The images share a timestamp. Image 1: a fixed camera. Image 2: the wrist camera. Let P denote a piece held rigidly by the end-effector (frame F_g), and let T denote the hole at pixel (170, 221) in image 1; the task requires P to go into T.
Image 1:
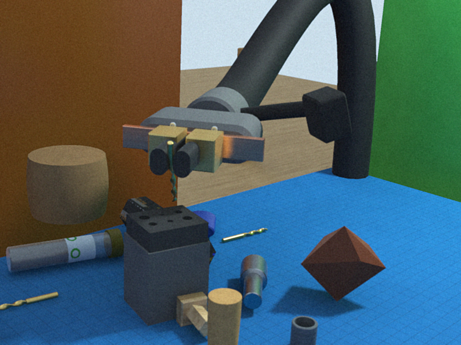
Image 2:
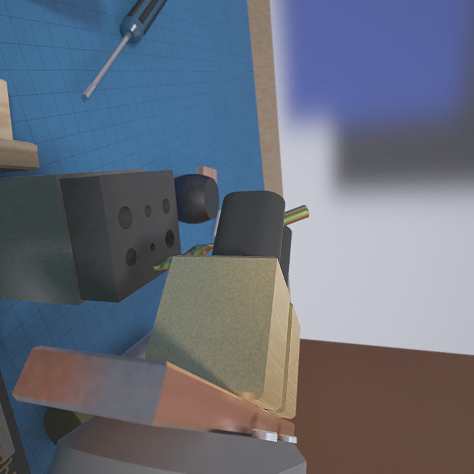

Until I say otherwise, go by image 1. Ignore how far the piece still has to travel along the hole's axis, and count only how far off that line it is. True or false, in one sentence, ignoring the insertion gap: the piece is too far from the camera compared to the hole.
True, it is too far from the camera.

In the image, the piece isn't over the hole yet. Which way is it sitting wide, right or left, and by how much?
Right, 2.7 mm

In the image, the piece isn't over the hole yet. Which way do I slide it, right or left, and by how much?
Left, 2.7 mm

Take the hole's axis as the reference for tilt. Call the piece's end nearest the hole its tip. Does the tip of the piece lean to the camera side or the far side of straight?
It leans to the far side, by 23°.

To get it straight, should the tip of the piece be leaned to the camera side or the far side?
Lean it 23° to the camera side.

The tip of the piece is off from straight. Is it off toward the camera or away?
away

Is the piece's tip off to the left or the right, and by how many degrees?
The right, 4°

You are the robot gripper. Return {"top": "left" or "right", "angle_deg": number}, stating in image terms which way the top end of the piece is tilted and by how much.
{"top": "left", "angle_deg": 4}

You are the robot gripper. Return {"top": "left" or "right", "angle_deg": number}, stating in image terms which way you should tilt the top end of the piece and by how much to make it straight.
{"top": "right", "angle_deg": 4}
